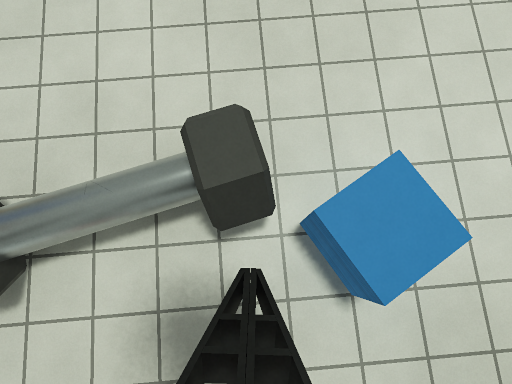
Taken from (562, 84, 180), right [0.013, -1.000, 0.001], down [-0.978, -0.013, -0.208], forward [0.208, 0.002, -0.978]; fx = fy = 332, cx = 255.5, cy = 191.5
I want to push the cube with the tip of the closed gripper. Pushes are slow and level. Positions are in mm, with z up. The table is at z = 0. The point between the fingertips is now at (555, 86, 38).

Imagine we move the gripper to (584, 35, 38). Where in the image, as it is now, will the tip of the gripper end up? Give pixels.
(368, 212)

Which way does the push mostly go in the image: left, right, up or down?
right

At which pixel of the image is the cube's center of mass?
(373, 229)

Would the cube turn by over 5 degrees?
Yes.
